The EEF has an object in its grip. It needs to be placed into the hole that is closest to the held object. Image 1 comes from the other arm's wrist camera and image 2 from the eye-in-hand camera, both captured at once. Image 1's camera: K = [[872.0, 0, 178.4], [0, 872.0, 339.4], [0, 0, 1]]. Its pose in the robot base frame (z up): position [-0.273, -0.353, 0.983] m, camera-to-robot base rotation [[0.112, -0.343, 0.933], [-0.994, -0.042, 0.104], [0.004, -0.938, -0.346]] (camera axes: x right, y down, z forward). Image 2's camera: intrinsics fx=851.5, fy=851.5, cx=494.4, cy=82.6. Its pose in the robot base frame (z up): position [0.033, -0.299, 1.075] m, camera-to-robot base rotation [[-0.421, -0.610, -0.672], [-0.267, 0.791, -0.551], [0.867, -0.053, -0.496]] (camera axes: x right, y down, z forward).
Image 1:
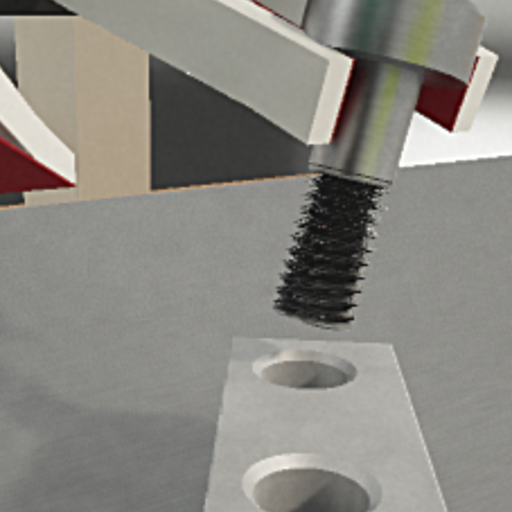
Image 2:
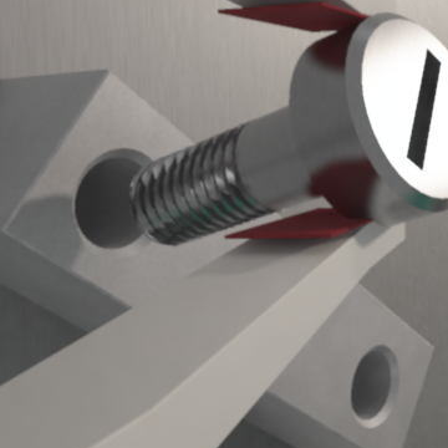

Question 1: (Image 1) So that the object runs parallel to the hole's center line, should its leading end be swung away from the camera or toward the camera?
Away
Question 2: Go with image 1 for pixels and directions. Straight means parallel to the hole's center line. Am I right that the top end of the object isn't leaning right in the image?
No
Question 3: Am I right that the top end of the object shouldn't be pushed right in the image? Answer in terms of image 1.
Yes
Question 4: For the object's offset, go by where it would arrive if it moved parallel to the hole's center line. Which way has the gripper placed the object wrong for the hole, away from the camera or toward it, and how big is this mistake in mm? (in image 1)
Toward the camera, 1 mm.
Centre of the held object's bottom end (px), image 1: (311, 318)
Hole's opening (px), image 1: (304, 368)
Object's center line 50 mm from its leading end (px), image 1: (370, 102)
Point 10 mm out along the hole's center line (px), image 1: (306, 329)
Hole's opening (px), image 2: (122, 203)
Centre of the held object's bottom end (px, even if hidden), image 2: (165, 203)
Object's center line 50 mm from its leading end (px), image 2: (333, 140)
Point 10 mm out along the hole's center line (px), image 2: (151, 203)
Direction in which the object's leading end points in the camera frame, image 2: [-0.83, 0.31, 0.47]
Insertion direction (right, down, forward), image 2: [-0.87, 0.05, 0.50]
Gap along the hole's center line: 13 mm
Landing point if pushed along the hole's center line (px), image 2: (127, 202)
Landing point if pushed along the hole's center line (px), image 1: (308, 370)
